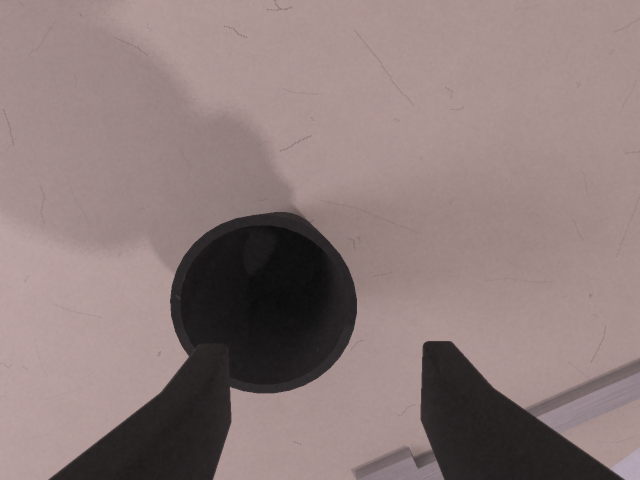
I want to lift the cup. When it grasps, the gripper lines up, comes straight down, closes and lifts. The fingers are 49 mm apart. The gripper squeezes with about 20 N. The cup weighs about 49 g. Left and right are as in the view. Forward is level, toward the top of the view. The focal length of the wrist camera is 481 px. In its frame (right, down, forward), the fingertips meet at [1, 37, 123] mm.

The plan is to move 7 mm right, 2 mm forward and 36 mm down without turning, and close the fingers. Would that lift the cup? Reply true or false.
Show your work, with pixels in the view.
Open fingertips: [270, 326] and [419, 324]
Their height above the table: 95 mm
Way in: clear.
Between the pads: nothing. They close 10 mm short of it.
Answer: false

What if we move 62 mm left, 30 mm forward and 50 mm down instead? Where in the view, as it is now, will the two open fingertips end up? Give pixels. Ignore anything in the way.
[73, 237] and [215, 235]

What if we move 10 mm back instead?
[231, 419] and [419, 417]

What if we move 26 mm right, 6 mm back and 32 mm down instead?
[329, 354] and [480, 353]
